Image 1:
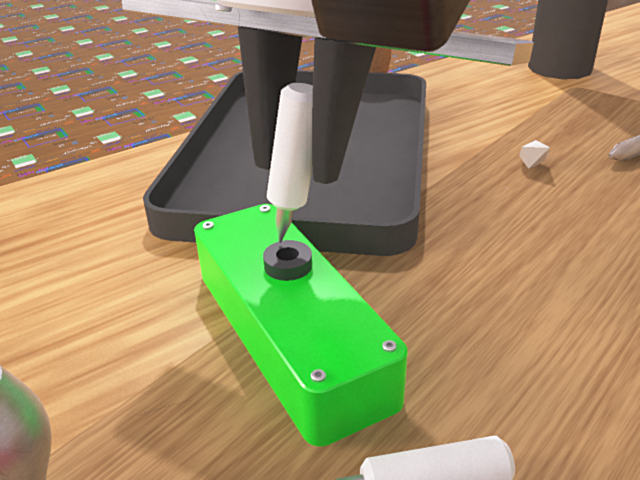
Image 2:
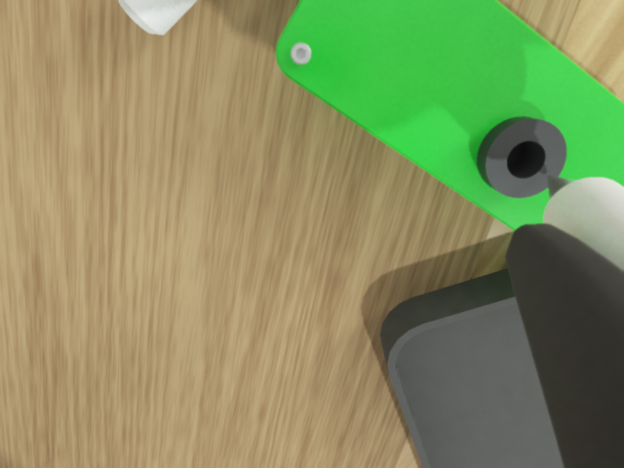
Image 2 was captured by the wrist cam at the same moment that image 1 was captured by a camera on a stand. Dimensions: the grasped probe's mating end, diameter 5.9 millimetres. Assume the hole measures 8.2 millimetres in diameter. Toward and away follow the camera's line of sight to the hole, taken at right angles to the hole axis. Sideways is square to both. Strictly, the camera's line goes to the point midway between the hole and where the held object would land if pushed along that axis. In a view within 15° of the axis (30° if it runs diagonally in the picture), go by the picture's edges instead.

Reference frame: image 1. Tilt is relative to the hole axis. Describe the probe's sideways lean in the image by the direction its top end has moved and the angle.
Right, 11°
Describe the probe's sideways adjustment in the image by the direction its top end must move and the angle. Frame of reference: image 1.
Left, 11°
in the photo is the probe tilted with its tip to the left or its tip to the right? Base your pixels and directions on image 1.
left
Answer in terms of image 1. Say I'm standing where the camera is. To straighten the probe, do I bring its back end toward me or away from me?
Toward
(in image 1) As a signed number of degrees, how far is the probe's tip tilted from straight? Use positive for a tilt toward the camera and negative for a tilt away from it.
+2°
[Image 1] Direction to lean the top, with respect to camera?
Toward the camera.
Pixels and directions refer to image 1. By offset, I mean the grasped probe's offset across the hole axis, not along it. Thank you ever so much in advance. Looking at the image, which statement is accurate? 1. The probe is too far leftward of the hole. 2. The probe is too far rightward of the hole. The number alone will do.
1
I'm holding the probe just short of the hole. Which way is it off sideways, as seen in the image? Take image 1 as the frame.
Left.
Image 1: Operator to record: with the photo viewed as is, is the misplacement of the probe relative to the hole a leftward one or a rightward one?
Leftward
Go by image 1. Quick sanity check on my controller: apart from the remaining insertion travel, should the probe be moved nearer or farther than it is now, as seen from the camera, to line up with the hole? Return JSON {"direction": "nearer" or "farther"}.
{"direction": "nearer"}
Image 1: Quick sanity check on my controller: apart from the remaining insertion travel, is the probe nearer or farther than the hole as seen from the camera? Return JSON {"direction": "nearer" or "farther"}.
{"direction": "farther"}
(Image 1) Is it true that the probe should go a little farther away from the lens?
No
